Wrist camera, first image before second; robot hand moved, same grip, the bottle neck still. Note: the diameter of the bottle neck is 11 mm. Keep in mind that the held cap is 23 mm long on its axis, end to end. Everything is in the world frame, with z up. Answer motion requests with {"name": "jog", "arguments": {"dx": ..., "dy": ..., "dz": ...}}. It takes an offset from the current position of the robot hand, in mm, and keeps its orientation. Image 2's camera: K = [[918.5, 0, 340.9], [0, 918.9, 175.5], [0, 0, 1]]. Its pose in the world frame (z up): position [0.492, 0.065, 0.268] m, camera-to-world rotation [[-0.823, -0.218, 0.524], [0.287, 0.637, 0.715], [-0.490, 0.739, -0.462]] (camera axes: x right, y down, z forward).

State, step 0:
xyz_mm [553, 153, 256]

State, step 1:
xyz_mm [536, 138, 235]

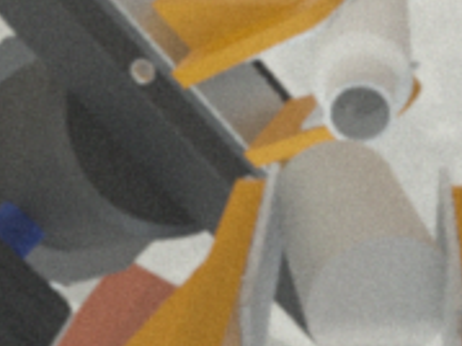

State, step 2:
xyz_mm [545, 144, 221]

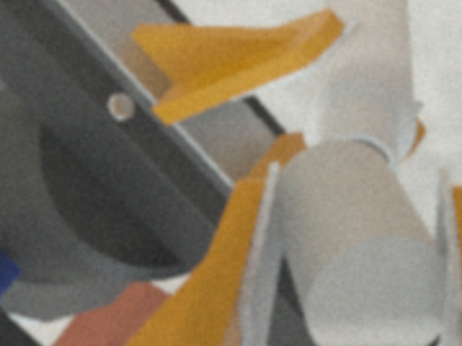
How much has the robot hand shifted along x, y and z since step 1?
[9, 6, -14]
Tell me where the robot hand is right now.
[545, 144, 221]
